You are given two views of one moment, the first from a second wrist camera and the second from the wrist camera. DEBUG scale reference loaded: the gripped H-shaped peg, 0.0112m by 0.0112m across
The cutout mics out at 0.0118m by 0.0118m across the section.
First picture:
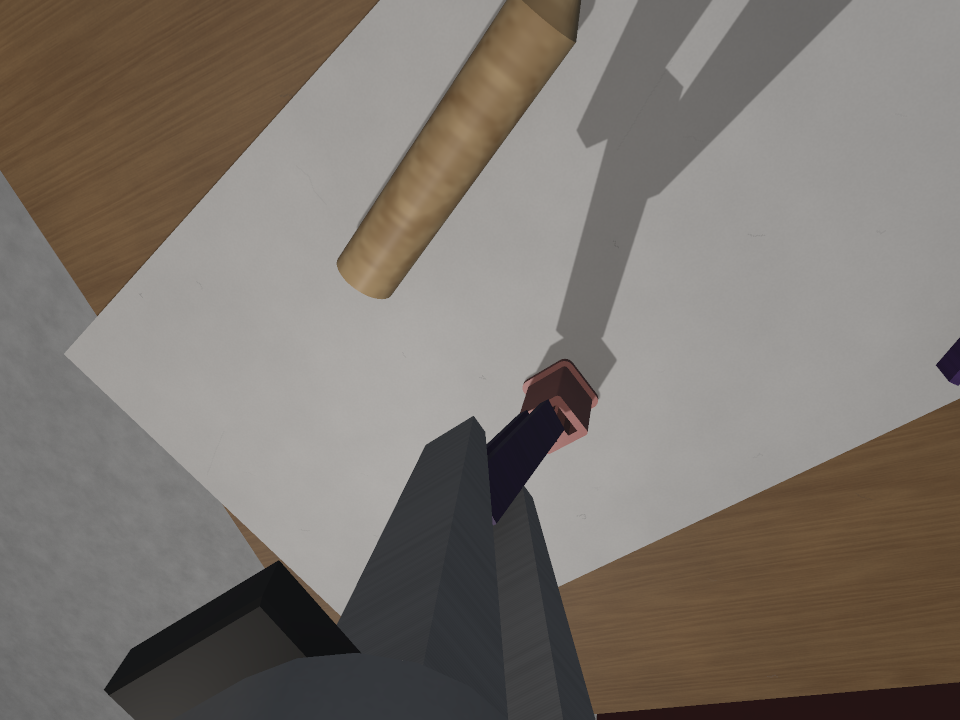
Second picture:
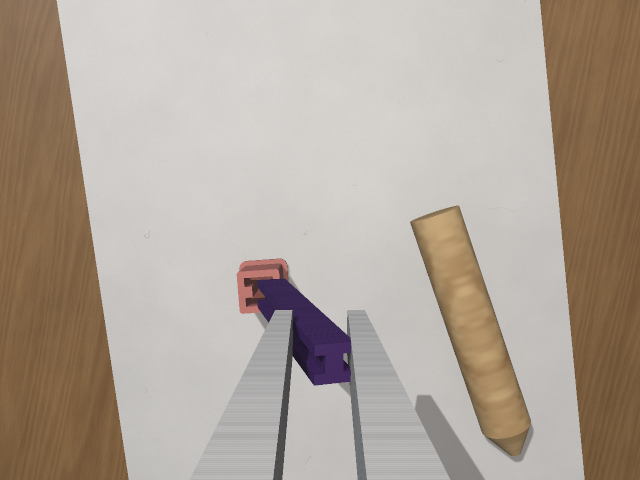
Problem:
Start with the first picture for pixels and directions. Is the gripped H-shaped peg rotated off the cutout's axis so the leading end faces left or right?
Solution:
right
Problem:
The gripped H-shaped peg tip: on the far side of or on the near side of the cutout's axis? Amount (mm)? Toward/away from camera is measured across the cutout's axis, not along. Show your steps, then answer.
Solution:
Leading end at [541, 421], cutout at [552, 425]
Gap along the axis ≈ 4.9 mm
Pushed straight in, it lands at [543, 413]
Its miss has a component of 9.3 px to the near side
Scale that way ≈ 2.54 px/mm
Offset = 9.3 / 2.54 = 3.7 mm
=> near side, 3.7 mm
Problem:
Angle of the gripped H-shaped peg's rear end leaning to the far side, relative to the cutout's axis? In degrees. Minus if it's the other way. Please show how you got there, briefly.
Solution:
Leading end at [541, 421]
50 mm back along its center line: [500, 468]
If it were straight, that would be at [515, 520]
The difference has a component of 40.7 px to the near side
At about 3.03 px/mm, that's 40.7 / 3.03 = 13.4 mm
Its rear end leans asin(13.4 / 50) = 16° that way, so its leading end points to the far side
=> -16
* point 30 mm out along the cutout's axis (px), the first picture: [540, 479]
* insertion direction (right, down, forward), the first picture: [0.21, -0.45, 0.87]
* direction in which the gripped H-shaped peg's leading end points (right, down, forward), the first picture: [0.30, -0.16, 0.94]
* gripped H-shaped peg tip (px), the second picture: [271, 292]
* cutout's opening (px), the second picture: [259, 291]
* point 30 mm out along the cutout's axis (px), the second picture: [250, 304]
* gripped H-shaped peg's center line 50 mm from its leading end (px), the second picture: [304, 330]
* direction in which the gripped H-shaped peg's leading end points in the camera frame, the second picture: [-0.29, -0.15, 0.94]
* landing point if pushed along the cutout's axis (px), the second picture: [272, 290]
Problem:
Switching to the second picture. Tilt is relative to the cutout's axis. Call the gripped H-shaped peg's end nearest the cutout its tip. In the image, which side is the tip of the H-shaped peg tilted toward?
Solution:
Left
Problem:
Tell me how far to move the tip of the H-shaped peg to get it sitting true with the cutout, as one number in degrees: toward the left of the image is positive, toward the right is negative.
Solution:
-17°
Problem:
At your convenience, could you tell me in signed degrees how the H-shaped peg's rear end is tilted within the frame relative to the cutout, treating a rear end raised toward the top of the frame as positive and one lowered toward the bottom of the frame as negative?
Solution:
-5°
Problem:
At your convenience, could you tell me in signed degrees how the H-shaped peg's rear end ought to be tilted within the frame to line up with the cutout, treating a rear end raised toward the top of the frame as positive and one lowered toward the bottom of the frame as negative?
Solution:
+5°
